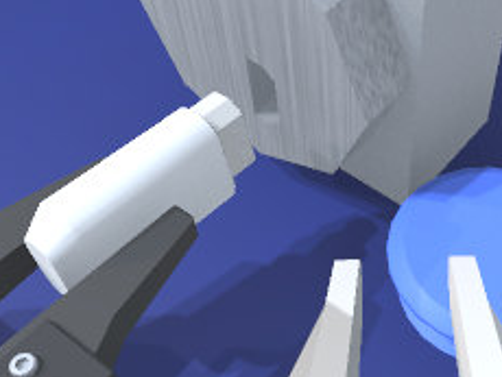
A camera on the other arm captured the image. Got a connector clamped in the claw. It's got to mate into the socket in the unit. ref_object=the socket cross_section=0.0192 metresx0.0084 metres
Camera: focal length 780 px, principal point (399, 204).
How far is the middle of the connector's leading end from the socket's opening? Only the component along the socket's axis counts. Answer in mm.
13.7 mm
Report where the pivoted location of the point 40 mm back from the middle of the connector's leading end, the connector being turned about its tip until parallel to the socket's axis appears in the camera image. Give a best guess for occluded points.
(98, 250)
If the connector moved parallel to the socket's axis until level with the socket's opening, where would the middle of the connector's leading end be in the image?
(278, 95)
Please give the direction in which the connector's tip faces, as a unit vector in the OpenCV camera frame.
[0.62, -0.59, 0.52]
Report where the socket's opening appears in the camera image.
(263, 94)
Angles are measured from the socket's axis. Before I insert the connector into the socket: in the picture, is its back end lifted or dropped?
Lifted
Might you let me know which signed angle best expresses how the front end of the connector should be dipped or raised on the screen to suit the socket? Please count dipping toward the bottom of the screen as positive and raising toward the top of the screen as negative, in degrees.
-4°
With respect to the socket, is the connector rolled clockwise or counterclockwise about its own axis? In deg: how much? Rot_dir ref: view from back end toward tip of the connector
counterclockwise, 12°
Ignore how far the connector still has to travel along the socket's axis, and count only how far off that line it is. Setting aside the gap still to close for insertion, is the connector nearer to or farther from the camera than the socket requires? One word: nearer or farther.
nearer
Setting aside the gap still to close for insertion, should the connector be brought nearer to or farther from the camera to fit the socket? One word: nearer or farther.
farther
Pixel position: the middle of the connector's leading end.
(237, 130)
